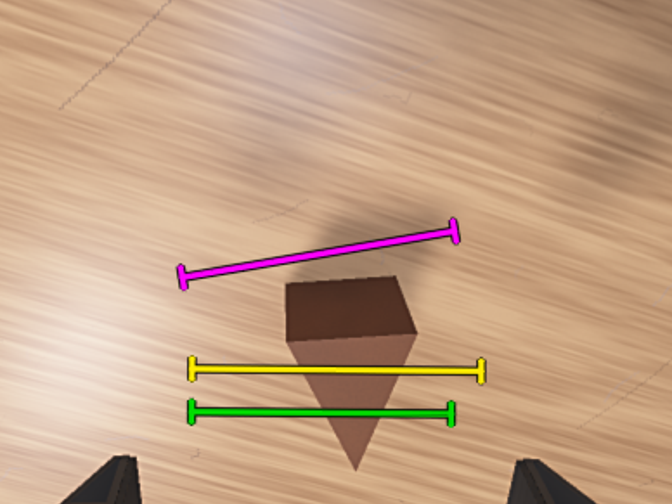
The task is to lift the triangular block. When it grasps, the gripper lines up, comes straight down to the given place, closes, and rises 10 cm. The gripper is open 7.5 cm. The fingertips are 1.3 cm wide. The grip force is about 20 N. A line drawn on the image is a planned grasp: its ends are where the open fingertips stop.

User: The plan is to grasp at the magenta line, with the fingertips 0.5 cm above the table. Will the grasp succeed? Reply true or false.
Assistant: false
